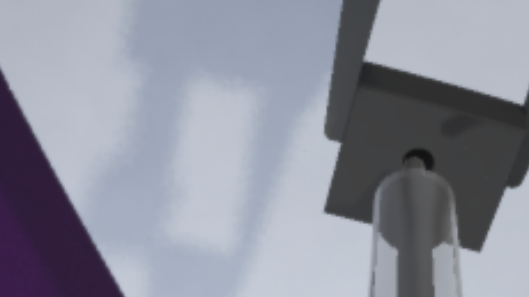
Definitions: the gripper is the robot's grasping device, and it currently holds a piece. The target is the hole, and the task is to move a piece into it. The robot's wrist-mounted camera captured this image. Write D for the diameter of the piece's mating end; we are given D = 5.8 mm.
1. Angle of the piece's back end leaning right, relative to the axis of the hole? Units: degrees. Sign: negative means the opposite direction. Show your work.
Tip at x=414, y=165
50 mm back along its center line: x=415, y=289
If it were straight, that would be at x=402, y=289
The difference has a component of 13.4 px right
At about 5.39 px/mm, that's 13.4 / 5.39 = 2.5 mm
Its back end leans asin(2.5 / 50) = 3° that way, so its tip points left
So: 3

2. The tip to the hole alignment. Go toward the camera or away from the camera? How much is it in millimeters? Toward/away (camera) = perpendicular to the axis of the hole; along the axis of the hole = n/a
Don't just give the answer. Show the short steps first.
Tip at x=414, y=165, hole at x=418, y=162
Gap along the axis ≈ 10.0 mm
Pushed straight in, it lands at x=415, y=147
Its miss has a component of 15.2 px toward the camera
Scale that way ≈ 3.6 px/mm
Offset = 15.2 / 3.6 = 4.2 mm
So: away, 4.2 mm

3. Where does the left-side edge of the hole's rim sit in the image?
x=402, y=161

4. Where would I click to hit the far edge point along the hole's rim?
x=417, y=176

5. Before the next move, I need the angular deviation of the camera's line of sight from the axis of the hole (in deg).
27°

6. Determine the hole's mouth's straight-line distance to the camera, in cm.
21.0 cm

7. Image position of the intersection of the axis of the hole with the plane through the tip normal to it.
x=416, y=181
